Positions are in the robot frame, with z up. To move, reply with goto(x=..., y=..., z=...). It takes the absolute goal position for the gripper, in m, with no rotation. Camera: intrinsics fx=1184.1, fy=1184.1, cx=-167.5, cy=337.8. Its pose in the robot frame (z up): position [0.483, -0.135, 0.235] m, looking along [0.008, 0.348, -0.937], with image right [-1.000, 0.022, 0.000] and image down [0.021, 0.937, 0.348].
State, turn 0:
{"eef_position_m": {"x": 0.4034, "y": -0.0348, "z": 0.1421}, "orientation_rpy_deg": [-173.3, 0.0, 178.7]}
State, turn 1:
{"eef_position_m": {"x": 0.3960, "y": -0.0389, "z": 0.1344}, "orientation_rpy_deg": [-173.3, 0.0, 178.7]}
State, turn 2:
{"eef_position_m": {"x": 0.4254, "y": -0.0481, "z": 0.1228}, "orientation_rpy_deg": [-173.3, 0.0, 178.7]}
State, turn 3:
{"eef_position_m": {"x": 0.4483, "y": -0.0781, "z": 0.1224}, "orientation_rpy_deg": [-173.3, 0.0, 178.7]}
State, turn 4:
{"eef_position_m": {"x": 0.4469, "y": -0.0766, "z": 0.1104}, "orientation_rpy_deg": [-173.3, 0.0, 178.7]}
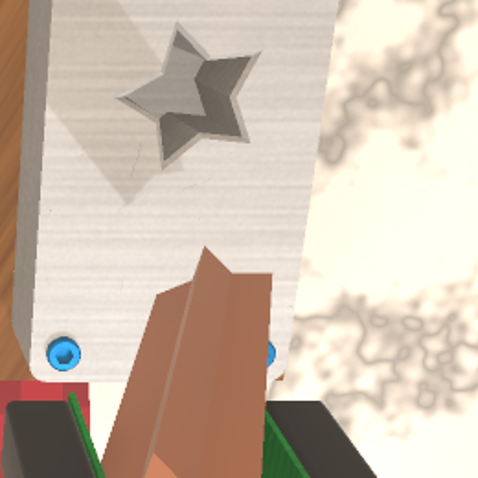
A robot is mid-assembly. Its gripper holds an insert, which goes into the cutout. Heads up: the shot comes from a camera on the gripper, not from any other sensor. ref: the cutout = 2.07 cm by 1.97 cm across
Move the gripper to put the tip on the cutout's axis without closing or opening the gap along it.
goto(x=0.4456, y=-0.1023, z=0.1104)
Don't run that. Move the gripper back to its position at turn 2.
goto(x=0.4254, y=-0.0481, z=0.1228)
